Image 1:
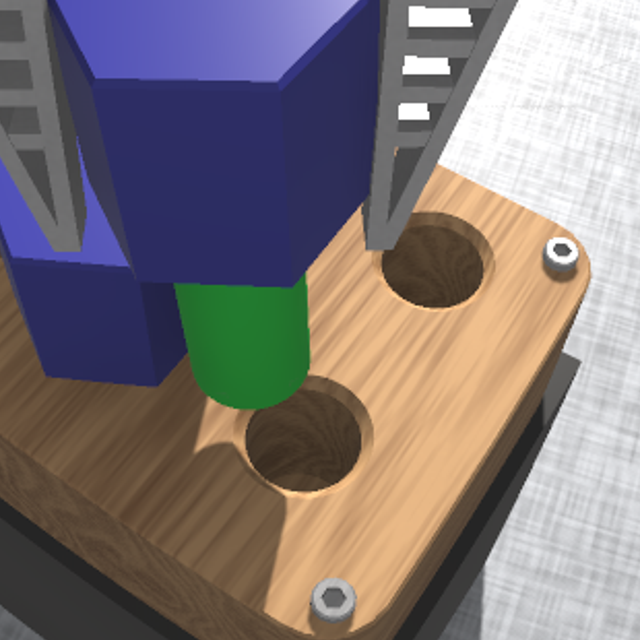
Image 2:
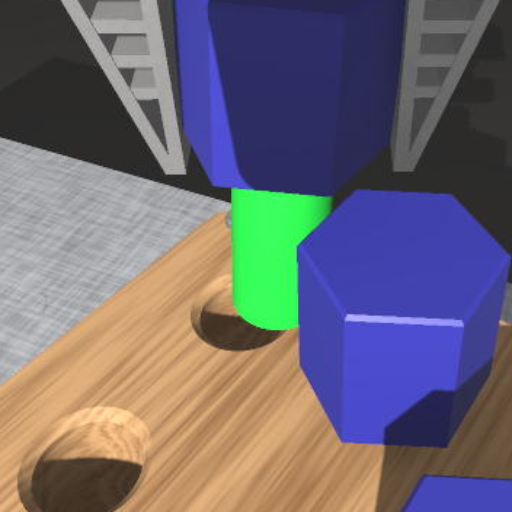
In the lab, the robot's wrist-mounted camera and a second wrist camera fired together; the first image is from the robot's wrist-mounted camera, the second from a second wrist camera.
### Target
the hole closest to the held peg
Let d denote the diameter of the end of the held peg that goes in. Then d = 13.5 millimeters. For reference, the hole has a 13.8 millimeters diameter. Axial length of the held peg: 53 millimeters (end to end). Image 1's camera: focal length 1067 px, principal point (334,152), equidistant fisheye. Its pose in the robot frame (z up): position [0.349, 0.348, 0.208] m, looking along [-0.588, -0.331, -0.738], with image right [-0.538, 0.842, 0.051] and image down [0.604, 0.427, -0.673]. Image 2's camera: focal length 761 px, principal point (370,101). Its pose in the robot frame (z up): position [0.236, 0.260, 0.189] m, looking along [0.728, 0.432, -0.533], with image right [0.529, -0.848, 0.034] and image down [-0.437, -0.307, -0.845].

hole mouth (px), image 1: (303,434)
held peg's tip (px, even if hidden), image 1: (251,362)
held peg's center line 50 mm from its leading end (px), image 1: (209,14)
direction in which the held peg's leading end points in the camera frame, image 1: [0.01, 0.69, 0.72]
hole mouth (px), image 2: (243,309)
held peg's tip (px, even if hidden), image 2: (278,297)
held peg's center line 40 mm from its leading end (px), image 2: (287,65)
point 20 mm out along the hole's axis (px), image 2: (236,212)
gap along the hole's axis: 0.0079 m
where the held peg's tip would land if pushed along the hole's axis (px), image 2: (280,334)
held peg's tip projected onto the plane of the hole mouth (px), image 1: (252,396)
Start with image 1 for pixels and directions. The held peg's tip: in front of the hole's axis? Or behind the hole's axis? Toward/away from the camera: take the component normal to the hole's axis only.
behind
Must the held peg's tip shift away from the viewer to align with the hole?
no
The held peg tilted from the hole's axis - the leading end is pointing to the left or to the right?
right
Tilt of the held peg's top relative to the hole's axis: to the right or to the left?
left
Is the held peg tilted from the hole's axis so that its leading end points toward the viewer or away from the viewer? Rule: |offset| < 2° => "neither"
neither
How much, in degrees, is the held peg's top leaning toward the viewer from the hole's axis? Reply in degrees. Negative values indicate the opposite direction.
-1
